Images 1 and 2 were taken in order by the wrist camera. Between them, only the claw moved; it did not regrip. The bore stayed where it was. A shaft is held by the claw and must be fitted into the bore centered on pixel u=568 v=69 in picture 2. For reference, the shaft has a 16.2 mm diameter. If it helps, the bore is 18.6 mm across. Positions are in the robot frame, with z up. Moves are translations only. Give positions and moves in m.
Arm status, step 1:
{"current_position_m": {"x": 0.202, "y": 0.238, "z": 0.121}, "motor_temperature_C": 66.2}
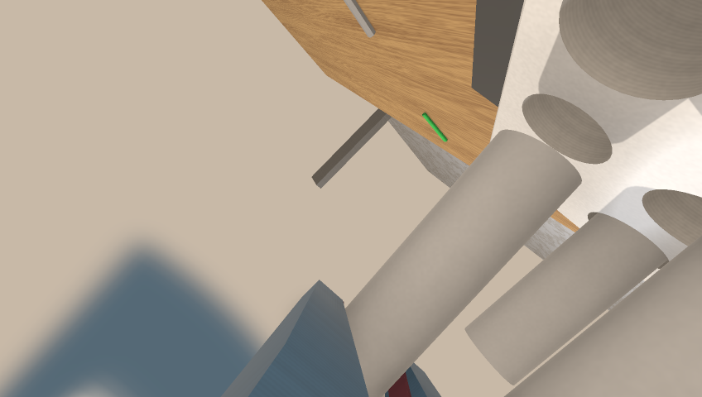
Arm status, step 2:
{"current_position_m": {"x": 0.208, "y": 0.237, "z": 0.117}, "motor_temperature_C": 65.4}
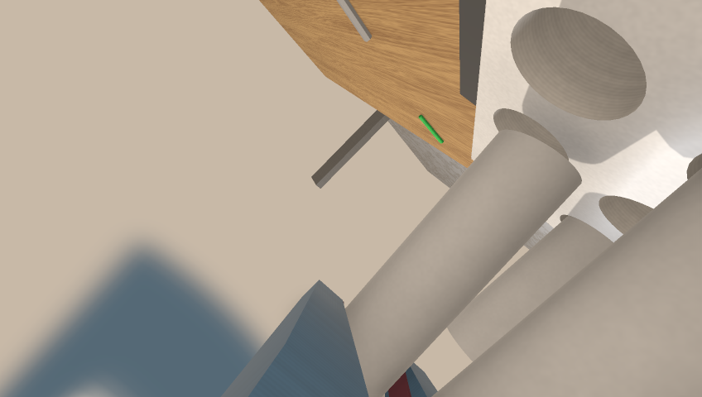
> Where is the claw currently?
{"x": 0.208, "y": 0.237, "z": 0.117}
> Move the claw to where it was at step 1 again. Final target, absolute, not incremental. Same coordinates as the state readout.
{"x": 0.202, "y": 0.238, "z": 0.121}
